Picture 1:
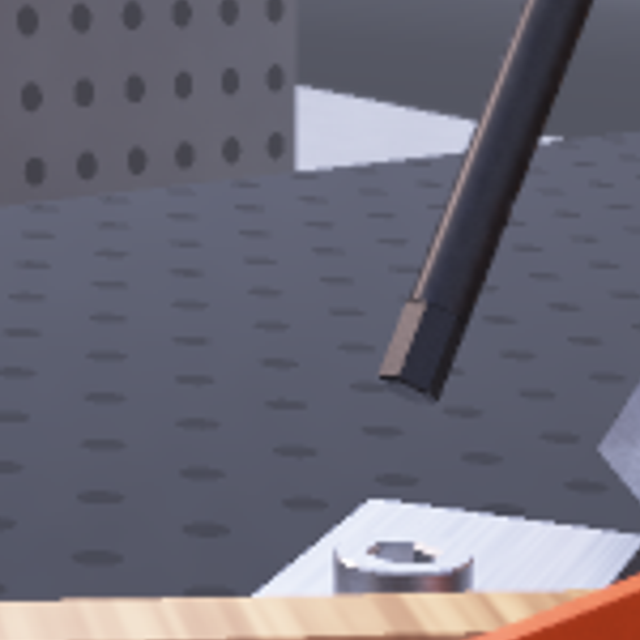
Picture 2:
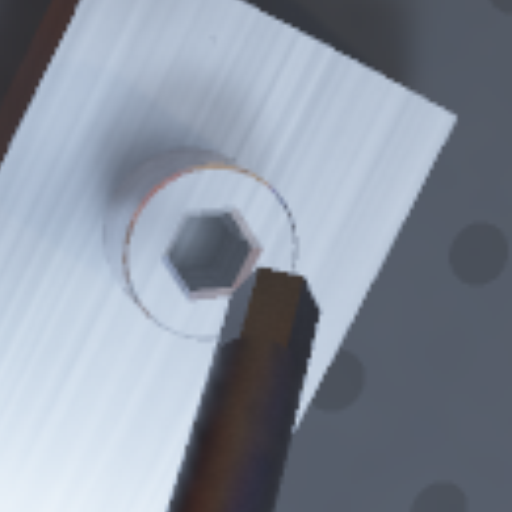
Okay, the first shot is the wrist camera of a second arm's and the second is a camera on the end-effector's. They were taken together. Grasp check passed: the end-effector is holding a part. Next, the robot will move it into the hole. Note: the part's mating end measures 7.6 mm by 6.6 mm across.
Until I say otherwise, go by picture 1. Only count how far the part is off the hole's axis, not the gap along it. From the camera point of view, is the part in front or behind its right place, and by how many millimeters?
In front, 1 mm

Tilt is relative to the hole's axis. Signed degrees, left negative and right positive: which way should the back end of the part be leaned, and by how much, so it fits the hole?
-19.8°

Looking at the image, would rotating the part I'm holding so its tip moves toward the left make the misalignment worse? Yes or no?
Yes

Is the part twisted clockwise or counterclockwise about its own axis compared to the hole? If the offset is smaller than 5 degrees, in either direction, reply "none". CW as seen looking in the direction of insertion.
Clockwise

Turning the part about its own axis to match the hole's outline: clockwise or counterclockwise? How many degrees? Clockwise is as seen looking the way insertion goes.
7.8 degrees counterclockwise

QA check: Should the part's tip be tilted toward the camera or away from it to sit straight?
The tip should be tilted 28.7° away from the camera.

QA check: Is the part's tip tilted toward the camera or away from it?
The tip is tilted 28.7° toward the camera.
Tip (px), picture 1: [406, 392]
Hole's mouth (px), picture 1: [404, 551]
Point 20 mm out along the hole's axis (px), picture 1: [407, 386]
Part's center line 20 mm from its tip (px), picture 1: [466, 237]
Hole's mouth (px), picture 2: [212, 254]
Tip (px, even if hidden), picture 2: [277, 298]
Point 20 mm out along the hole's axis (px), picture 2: [276, 308]
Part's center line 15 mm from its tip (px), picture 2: [246, 415]
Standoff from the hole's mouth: 19 mm
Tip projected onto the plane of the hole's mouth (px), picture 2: [214, 246]
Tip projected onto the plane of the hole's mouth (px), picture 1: [404, 553]
